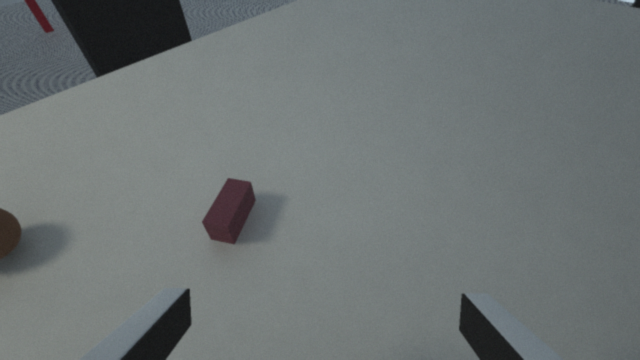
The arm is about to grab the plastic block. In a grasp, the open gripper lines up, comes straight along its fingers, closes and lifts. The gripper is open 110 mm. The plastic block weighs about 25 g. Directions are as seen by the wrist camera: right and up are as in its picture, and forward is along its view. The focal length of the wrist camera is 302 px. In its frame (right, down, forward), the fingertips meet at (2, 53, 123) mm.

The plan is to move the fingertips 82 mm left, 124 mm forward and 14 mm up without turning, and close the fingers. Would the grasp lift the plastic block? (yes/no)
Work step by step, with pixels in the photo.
Open fingertips: (155, 227) and (288, 228)
Their height above the table: 13 mm
Way in: clear.
The fingers overlap it by 14 mm from their tips.
Width at the pads: 23 mm
Once gripped, the pads press on it about 5° from head-on.
Weight: about 25 g
Center of mass: (231, 210)
The pads can hold that.
Answer: yes
